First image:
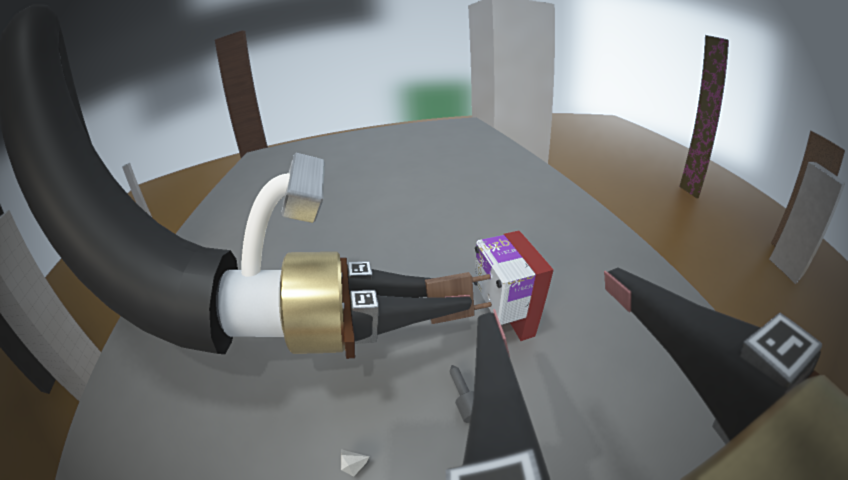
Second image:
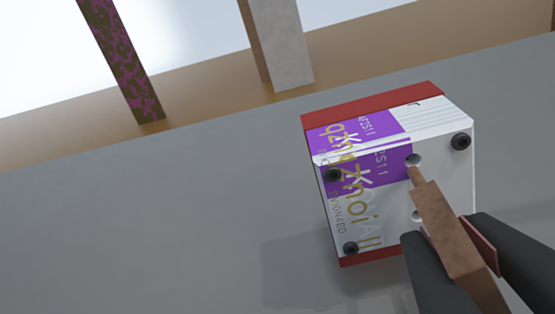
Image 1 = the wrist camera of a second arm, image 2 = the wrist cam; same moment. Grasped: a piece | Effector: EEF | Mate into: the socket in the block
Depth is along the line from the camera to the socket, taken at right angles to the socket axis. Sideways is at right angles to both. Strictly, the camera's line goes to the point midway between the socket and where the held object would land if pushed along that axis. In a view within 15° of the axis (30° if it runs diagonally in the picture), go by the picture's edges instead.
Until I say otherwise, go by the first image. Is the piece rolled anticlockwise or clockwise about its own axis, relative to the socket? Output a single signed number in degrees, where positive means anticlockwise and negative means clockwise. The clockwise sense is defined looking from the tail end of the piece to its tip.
18.0
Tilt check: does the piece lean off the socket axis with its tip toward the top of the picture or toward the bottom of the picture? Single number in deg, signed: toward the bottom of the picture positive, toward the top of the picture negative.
2.5
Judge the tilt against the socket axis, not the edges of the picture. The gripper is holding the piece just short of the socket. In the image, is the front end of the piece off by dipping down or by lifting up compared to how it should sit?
down
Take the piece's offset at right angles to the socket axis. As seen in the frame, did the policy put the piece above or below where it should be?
Below
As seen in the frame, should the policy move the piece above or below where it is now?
Above
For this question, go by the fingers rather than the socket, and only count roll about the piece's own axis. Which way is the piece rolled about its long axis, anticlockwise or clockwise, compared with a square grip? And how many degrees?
15.4° anticlockwise
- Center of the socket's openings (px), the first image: [489, 285]
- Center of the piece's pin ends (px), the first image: [490, 290]
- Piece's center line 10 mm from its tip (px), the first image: [478, 292]
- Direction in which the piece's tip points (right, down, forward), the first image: [0.98, -0.15, 0.11]
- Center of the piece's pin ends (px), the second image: [426, 194]
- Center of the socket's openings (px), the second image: [416, 189]
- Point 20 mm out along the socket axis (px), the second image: [439, 225]
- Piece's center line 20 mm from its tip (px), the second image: [446, 230]
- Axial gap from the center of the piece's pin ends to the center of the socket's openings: 0 mm
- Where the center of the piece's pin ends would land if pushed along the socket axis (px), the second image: [425, 193]
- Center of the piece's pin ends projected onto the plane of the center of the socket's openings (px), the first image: [491, 290]
